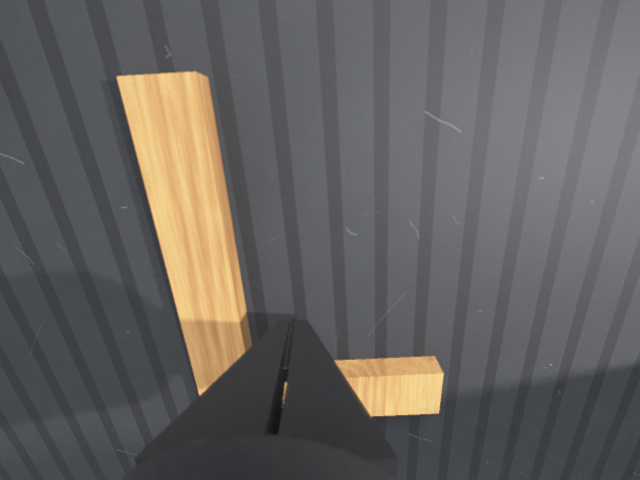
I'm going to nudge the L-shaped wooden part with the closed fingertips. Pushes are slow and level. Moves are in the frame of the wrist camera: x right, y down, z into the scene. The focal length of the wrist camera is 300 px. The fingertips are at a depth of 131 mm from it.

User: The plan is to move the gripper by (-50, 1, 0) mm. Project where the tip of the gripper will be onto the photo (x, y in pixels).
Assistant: (177, 326)

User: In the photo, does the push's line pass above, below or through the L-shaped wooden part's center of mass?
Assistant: Through it

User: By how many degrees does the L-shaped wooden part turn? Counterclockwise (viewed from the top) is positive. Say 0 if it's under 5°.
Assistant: 0

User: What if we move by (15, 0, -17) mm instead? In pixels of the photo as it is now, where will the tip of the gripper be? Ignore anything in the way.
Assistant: (328, 338)
